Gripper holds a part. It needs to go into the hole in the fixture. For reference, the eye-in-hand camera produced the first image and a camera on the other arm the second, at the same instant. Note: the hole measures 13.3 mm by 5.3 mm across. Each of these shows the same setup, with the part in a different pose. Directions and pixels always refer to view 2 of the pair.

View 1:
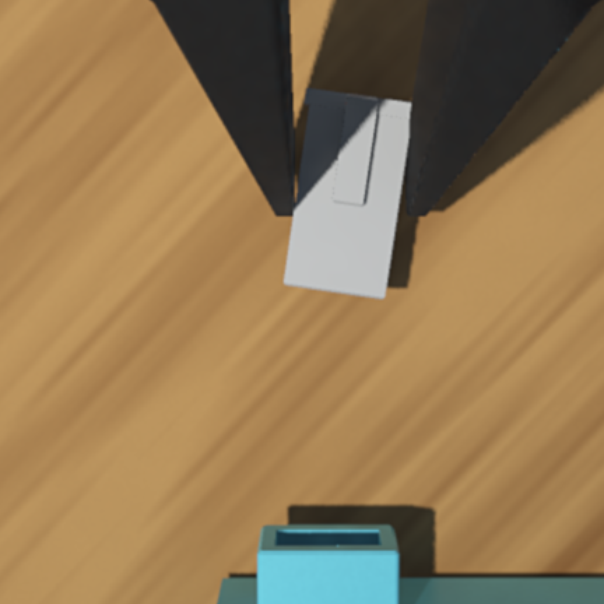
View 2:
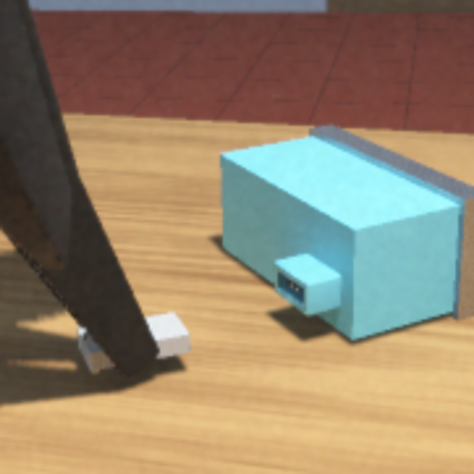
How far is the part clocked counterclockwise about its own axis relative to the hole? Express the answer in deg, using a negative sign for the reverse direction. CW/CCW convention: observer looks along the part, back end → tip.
0

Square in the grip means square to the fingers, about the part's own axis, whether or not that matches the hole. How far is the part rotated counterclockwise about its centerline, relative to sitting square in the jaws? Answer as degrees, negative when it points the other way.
0

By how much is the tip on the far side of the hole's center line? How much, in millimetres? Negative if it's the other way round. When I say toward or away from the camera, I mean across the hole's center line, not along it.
3.0
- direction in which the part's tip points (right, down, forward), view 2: [0.94, -0.16, 0.31]

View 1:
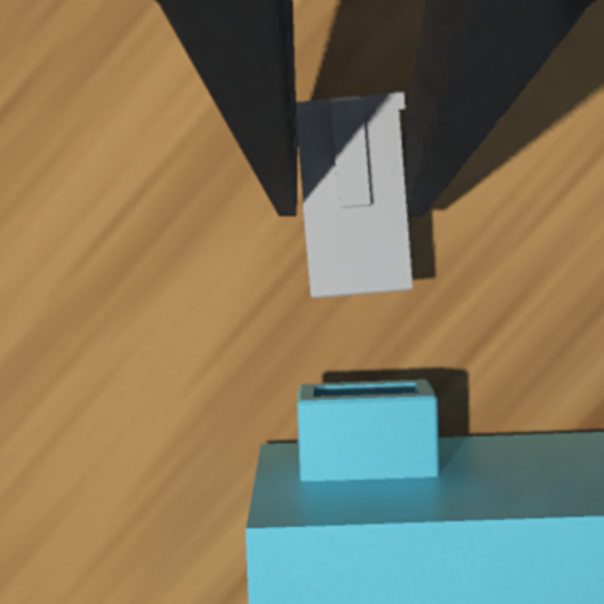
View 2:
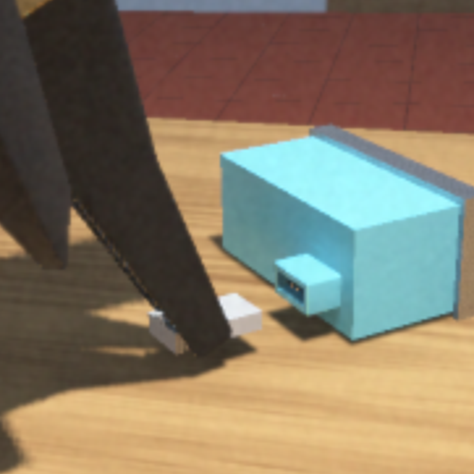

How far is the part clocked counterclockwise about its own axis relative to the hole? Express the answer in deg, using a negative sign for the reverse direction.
0

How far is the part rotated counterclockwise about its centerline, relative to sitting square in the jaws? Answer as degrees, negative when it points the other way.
0

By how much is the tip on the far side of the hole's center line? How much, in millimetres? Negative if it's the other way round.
1.6
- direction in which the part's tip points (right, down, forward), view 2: [0.85, -0.20, 0.48]
